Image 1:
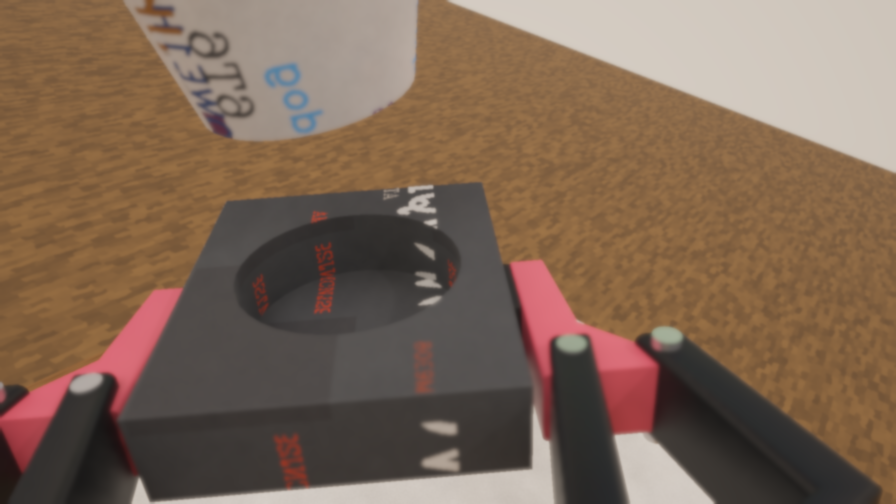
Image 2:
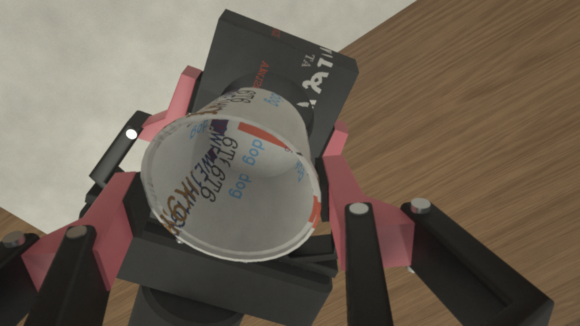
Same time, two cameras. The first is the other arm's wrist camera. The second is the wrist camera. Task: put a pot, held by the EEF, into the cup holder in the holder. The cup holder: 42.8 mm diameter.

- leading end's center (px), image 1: [309, 90]
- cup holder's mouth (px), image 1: [348, 266]
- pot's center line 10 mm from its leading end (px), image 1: [293, 34]
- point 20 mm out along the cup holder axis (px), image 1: [334, 169]
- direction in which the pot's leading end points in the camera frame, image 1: [0.14, 0.80, 0.58]
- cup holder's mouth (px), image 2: [264, 119]
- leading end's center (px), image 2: [255, 135]
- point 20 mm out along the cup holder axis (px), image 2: [260, 141]
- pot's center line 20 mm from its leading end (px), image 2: [242, 166]
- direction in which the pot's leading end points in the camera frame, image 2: [0.15, -0.55, 0.82]
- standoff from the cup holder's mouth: 32.0 mm
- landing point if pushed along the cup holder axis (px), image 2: [263, 100]
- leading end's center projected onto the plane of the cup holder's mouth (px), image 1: [334, 246]

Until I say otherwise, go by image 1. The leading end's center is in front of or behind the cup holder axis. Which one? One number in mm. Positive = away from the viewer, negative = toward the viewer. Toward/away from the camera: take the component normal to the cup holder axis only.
8.5

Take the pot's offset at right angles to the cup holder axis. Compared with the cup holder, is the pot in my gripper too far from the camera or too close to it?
It's too far from the camera.

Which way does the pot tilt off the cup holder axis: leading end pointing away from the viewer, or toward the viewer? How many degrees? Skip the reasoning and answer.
4 degrees away

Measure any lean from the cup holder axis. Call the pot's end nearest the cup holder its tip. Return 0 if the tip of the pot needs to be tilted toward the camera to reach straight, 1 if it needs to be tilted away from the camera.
0

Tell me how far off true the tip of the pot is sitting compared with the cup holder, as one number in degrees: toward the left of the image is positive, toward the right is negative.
-6°

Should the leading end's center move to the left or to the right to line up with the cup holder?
right
